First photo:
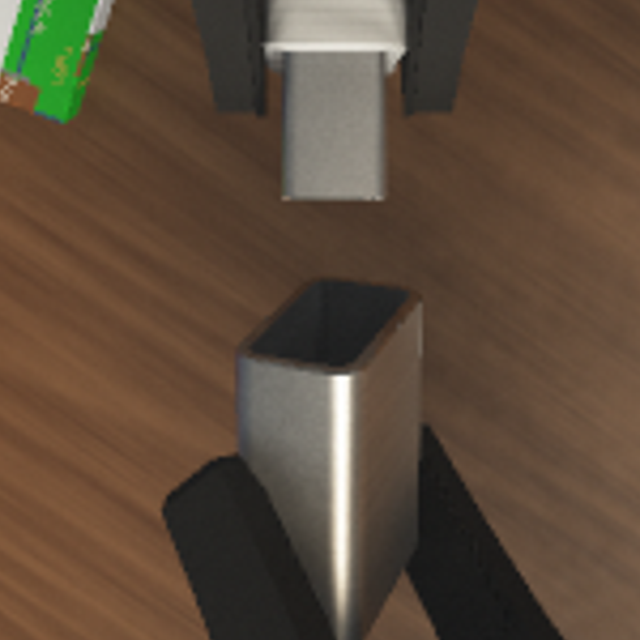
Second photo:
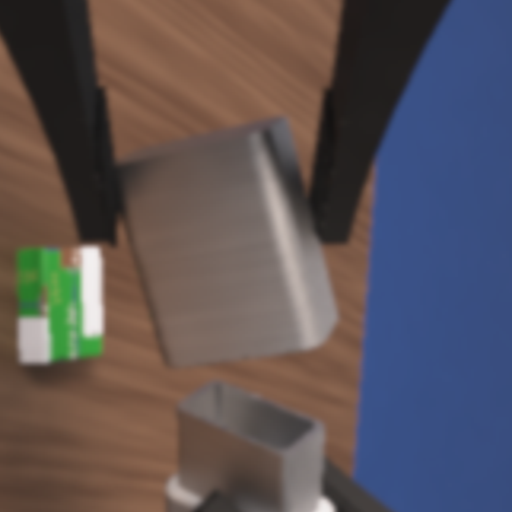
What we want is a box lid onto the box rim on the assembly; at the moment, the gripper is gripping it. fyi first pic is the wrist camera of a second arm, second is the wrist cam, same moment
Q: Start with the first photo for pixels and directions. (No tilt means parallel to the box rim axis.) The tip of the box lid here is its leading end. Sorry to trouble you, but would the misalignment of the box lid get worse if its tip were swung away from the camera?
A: No
